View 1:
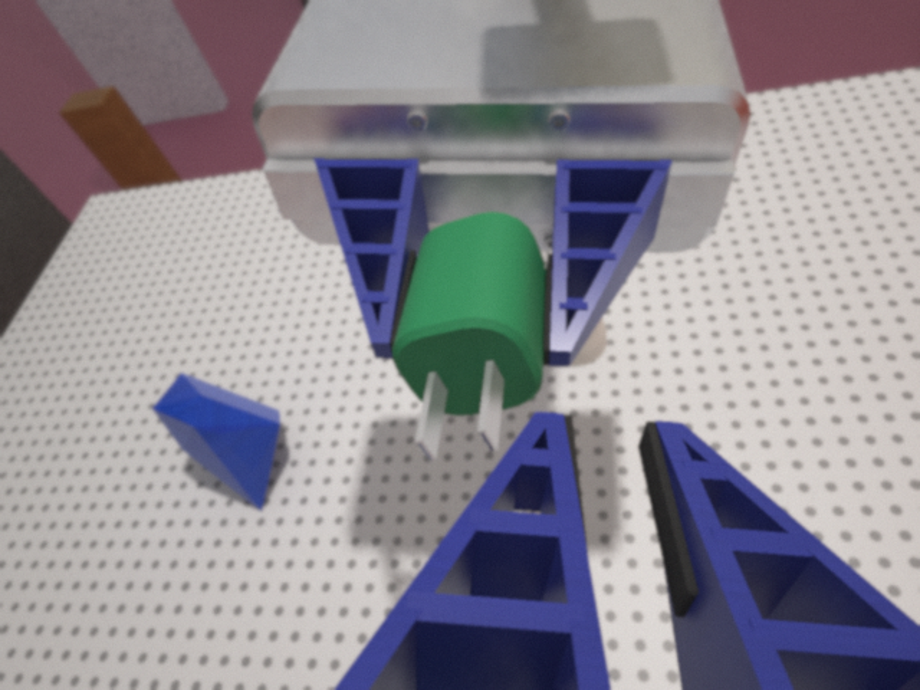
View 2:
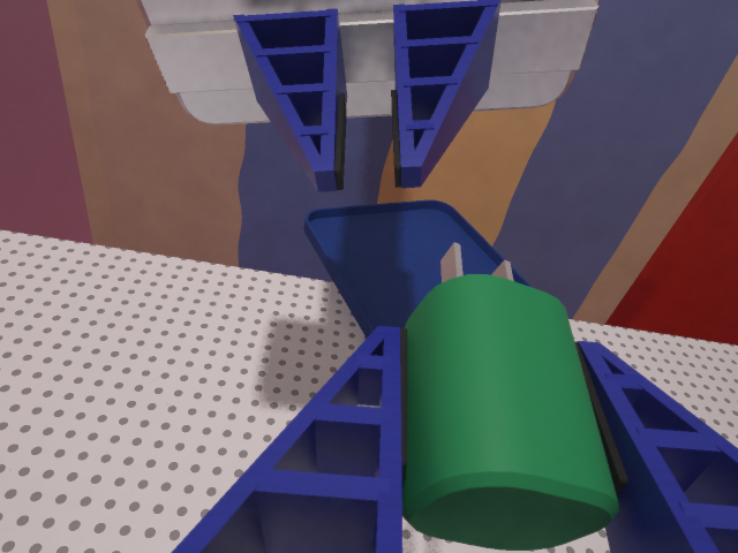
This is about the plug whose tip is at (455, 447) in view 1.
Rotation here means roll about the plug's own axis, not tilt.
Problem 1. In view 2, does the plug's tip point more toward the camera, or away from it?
away
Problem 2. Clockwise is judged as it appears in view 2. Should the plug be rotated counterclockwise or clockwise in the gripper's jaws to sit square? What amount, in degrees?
counterclockwise, 19.5°
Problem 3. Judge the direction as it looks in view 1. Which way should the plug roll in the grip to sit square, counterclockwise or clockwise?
clockwise
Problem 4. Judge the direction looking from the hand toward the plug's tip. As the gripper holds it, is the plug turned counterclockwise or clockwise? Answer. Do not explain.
clockwise
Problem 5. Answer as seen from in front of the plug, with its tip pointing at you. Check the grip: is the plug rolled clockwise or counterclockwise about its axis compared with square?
counterclockwise
